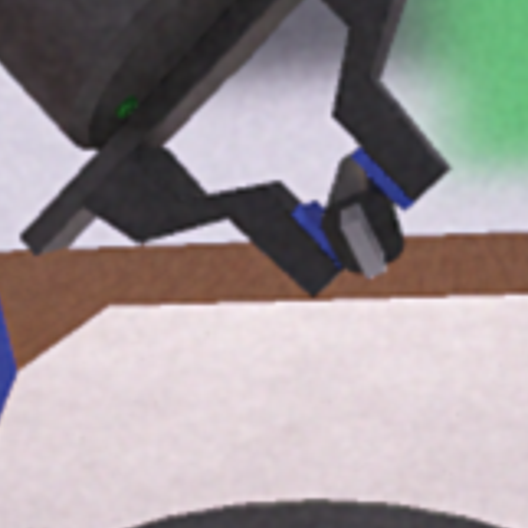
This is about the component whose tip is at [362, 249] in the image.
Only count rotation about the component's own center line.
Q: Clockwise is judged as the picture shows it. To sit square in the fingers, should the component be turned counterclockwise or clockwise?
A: Counterclockwise
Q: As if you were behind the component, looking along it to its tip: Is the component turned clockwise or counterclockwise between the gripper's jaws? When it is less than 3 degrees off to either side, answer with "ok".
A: Counterclockwise
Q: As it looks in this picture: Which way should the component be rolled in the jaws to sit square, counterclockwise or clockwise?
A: Counterclockwise
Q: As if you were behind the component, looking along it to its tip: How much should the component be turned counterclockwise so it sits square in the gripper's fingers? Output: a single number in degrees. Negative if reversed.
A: -19.7
